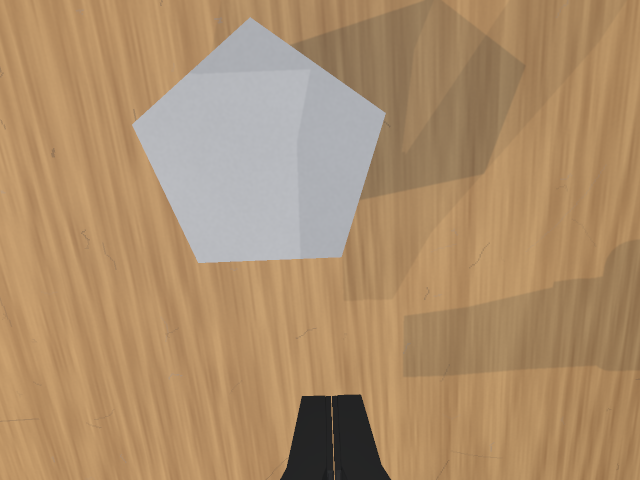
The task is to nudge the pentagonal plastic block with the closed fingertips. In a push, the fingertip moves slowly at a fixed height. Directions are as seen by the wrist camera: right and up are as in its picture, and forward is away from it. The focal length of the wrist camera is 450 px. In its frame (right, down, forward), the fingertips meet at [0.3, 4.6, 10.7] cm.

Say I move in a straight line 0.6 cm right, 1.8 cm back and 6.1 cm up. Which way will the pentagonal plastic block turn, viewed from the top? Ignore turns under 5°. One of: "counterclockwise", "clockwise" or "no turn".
counterclockwise
